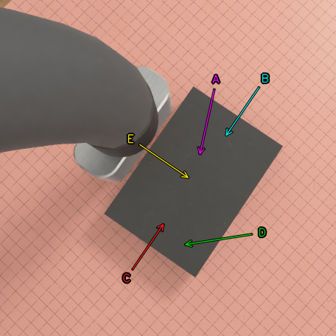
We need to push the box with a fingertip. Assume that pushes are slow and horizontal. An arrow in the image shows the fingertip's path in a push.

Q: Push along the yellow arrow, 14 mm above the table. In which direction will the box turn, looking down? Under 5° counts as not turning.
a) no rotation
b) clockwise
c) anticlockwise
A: a
